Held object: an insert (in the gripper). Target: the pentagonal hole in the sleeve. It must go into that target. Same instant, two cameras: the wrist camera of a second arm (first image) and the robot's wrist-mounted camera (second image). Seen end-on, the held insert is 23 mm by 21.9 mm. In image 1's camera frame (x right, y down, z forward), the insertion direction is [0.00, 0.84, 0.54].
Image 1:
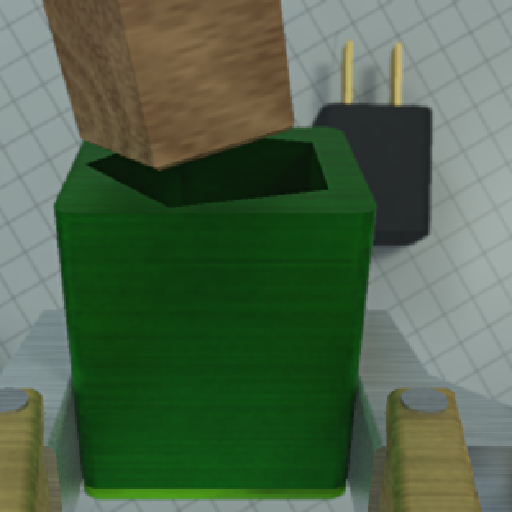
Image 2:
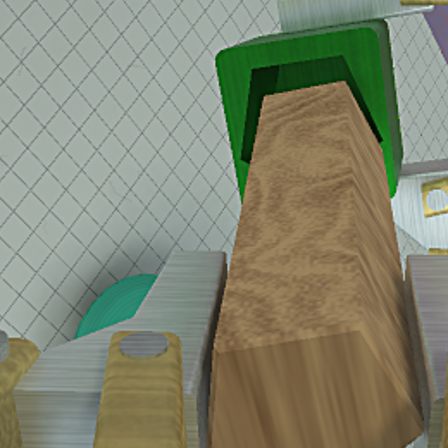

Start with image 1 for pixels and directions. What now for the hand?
Swing the insert's tail end 10° right and 5° away from the camera, pivoting on its tip. Move the insert 2.1 mm right and 1.8 mm away from the camera. Then slide it straight in.
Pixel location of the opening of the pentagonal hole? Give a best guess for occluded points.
(214, 164)
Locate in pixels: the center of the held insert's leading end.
(194, 122)
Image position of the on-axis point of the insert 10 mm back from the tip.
(175, 22)
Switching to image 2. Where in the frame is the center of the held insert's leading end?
(315, 141)
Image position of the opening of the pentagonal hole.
(307, 126)
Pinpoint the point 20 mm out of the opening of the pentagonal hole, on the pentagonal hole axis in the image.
(290, 146)
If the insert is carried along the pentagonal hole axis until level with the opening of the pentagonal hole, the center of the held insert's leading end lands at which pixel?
(318, 136)
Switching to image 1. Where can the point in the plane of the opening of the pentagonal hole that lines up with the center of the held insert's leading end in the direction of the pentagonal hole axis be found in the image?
(195, 169)
